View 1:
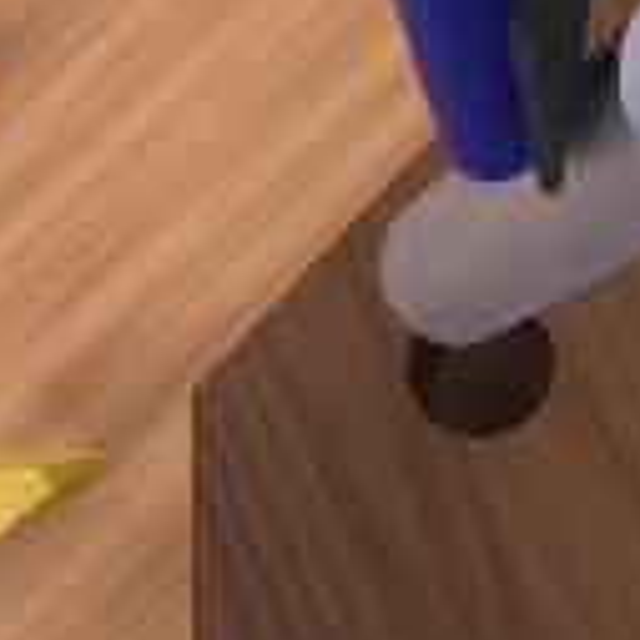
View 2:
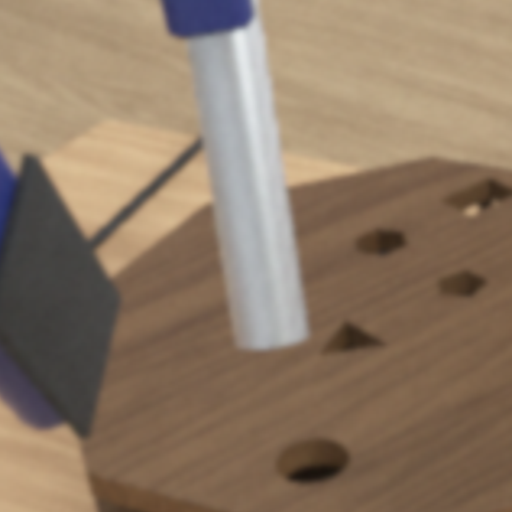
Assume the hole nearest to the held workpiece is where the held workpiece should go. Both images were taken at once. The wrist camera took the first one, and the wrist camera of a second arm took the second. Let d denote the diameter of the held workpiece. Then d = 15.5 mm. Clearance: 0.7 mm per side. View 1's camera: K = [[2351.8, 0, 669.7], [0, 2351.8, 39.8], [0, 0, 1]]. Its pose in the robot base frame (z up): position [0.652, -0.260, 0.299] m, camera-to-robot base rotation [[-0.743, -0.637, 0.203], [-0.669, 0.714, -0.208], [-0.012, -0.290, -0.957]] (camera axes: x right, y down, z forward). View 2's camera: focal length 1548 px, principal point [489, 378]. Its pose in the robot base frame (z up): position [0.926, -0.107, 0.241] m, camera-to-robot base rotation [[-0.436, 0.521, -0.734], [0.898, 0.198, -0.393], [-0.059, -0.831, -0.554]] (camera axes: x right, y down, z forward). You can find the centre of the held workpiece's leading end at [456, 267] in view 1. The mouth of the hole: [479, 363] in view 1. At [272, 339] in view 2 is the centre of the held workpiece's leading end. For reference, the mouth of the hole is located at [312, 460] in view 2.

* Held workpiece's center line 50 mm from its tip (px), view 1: [600, 167]
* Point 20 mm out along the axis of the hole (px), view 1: [462, 332]
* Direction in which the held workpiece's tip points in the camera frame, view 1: [-0.31, 0.25, 0.92]
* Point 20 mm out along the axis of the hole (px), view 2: [301, 386]
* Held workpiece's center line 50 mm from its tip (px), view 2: [234, 101]
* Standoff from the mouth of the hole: 32.7 mm
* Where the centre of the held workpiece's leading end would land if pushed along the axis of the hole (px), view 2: [292, 463]
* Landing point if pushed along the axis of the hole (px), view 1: [485, 324]
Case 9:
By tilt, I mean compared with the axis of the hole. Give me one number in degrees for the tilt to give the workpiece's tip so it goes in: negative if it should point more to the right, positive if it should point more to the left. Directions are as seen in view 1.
-19°
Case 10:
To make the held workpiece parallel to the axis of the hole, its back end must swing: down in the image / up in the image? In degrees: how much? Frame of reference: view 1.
Up, 2°
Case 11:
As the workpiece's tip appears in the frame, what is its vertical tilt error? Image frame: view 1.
Tip tilted up
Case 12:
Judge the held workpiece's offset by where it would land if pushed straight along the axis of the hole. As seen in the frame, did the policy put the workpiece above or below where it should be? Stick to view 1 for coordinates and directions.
Above
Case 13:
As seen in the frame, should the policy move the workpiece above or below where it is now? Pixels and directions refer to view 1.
Below
